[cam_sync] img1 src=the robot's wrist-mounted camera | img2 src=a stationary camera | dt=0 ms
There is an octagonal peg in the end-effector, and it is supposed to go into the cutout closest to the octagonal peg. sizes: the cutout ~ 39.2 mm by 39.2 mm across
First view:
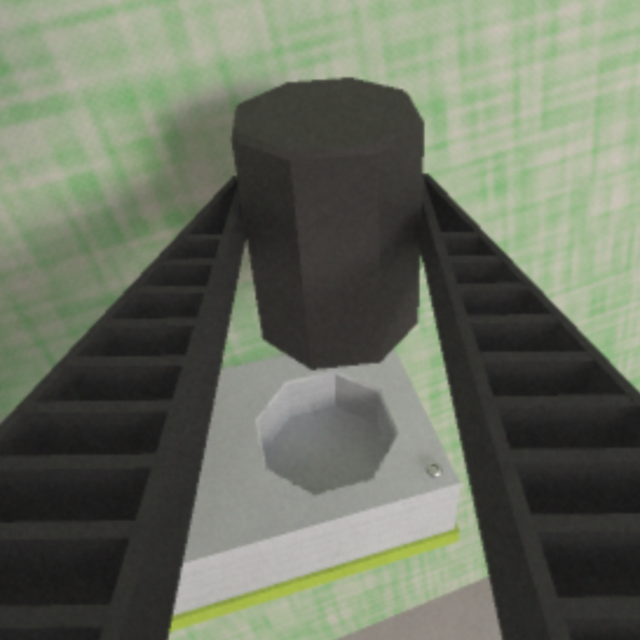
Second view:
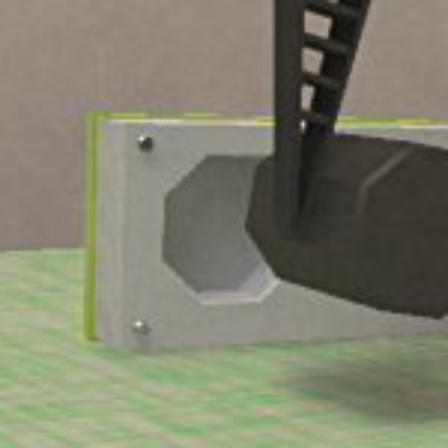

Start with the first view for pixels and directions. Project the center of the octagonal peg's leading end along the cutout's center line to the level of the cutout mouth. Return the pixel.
(342, 455)

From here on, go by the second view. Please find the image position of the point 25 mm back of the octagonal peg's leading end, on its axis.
(366, 218)

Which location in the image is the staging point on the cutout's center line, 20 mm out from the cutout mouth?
(263, 236)

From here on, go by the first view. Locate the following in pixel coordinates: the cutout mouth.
(325, 426)

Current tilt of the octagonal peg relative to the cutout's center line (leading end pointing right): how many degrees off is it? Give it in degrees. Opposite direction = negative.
+1

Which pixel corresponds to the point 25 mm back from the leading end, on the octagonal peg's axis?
(332, 227)

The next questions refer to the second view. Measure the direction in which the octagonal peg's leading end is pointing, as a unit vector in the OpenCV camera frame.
[-0.53, -0.11, 0.84]

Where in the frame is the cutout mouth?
(233, 228)

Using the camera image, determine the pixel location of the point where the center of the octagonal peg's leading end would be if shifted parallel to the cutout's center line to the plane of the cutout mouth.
(227, 188)

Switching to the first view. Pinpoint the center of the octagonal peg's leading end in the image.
(338, 312)

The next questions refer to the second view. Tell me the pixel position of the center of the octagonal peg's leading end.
(315, 208)

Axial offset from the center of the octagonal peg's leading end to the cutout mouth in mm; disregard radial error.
54.9 mm

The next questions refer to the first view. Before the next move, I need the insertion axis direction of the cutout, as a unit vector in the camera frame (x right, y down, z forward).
[0.02, 0.86, 0.51]

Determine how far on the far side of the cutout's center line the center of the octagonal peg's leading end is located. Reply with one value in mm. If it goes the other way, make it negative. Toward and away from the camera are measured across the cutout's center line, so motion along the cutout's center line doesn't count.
-10.1

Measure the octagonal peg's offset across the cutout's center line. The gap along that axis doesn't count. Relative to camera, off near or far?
Near

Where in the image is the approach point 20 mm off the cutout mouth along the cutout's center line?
(323, 380)
